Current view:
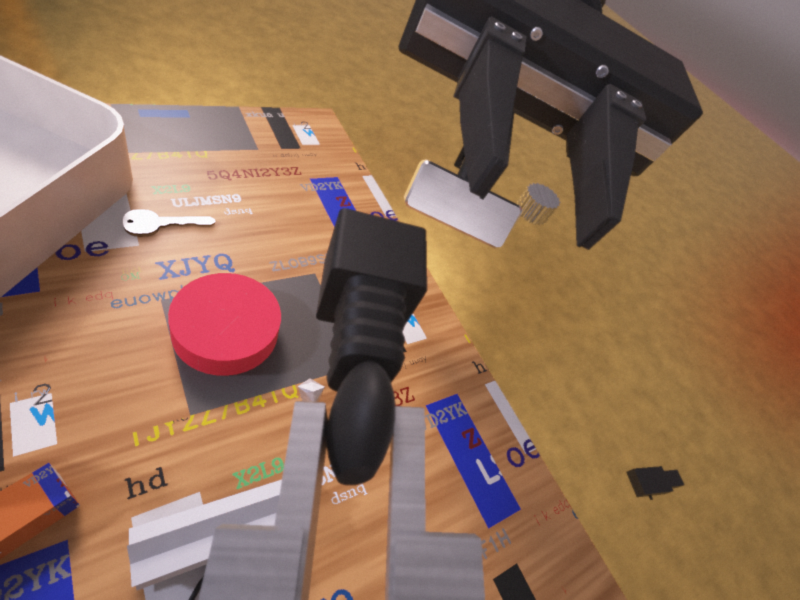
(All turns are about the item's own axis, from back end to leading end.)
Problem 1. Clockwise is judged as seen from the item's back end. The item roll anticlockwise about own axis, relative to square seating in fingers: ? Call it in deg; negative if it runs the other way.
-14
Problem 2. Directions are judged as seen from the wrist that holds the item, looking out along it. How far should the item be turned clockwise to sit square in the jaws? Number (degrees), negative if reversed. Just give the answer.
-14
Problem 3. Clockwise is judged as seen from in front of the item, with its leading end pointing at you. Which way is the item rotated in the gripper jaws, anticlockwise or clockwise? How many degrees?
14° anticlockwise
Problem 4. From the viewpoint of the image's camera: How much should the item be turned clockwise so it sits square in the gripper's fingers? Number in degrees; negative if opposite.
-14
